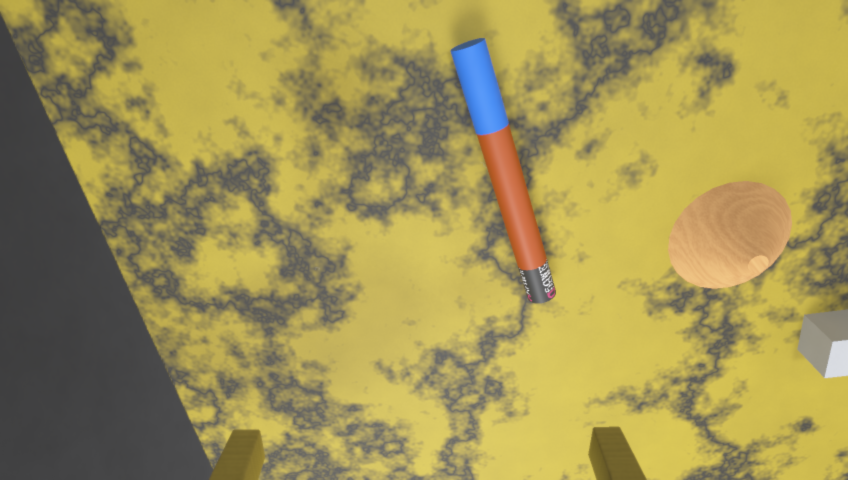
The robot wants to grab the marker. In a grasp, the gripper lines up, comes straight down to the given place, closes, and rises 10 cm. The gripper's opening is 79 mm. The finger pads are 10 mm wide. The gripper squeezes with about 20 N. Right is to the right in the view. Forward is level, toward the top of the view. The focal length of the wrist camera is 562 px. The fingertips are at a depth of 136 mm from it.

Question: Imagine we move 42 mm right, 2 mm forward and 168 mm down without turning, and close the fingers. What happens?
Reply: It's held firmly, and lifts cleanly.
